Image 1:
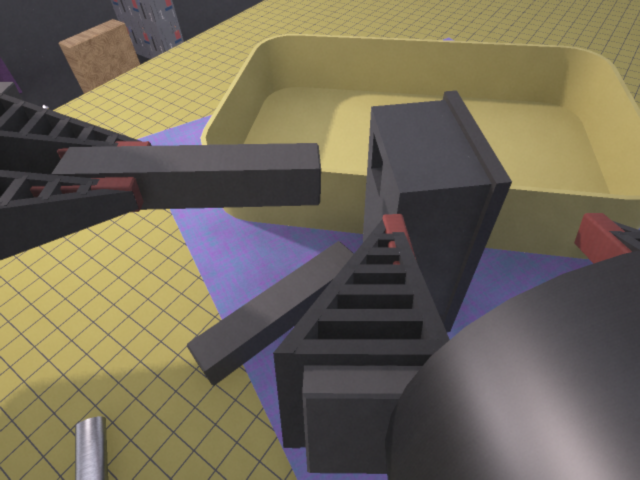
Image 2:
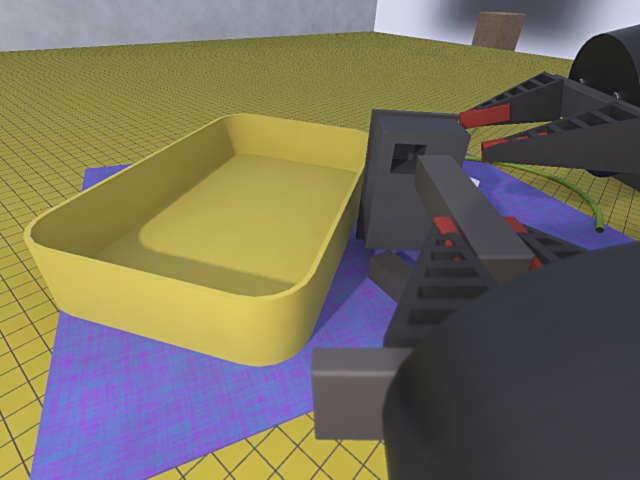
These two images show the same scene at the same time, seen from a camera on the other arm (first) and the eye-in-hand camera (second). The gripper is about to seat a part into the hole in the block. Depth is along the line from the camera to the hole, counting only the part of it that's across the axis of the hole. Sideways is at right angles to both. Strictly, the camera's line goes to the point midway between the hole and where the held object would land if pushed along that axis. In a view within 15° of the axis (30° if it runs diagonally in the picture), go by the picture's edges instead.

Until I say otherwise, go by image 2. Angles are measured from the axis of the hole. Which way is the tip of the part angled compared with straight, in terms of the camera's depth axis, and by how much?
Away from the camera, 4°

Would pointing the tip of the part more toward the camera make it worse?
No

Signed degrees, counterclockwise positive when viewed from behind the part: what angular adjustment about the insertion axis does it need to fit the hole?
-5

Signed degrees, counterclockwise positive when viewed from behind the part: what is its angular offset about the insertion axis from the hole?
+5

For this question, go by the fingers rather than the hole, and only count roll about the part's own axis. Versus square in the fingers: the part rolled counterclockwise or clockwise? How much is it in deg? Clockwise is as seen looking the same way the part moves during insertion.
0 deg

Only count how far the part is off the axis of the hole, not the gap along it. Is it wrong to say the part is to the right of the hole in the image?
No

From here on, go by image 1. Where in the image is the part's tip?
(319, 174)

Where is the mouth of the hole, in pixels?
(376, 165)

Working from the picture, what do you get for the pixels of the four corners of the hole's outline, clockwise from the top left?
(373, 132), (383, 161), (379, 198), (371, 168)

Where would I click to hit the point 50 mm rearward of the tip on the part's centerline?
(167, 177)

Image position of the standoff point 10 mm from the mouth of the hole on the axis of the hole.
(348, 168)

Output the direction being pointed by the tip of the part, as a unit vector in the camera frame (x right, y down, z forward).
[1.00, -0.03, 0.06]

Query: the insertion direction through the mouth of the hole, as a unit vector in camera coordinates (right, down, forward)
[0.99, -0.10, 0.04]

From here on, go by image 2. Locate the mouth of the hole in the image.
(407, 159)

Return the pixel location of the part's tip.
(431, 170)

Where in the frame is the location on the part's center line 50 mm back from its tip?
(464, 222)

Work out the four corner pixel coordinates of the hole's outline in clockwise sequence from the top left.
(394, 143), (426, 145), (420, 174), (389, 173)

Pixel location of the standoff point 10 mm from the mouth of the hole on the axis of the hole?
(412, 167)

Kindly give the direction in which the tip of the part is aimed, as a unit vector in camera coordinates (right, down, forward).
[0.02, -0.51, 0.86]

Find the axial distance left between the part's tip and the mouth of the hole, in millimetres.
20.8 mm

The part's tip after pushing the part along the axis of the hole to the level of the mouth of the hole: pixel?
(421, 153)

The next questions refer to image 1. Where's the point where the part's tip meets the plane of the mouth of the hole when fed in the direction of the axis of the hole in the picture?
(380, 168)

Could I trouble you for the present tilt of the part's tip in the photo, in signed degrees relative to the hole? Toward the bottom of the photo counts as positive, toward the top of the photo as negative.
+4°

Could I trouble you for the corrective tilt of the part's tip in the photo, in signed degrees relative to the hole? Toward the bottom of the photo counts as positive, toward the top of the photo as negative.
-4°
